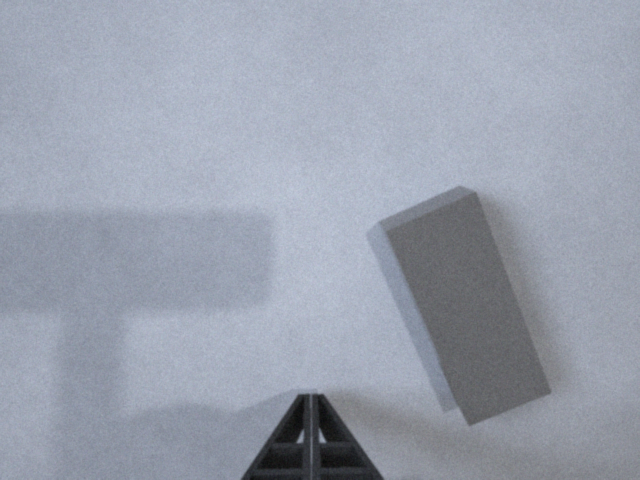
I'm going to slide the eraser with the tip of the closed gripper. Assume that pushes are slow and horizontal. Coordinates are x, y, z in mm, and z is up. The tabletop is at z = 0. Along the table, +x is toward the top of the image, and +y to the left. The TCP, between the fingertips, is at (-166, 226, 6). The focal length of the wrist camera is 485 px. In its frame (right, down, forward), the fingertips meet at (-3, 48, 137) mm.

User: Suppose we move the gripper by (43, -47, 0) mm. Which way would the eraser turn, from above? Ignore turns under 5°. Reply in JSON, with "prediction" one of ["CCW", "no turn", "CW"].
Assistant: {"prediction": "CW"}

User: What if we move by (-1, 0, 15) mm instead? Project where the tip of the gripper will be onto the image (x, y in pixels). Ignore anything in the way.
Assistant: (311, 445)

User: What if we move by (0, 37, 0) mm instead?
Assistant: (180, 411)

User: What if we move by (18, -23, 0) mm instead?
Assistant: (394, 349)

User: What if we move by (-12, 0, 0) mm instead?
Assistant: (311, 445)
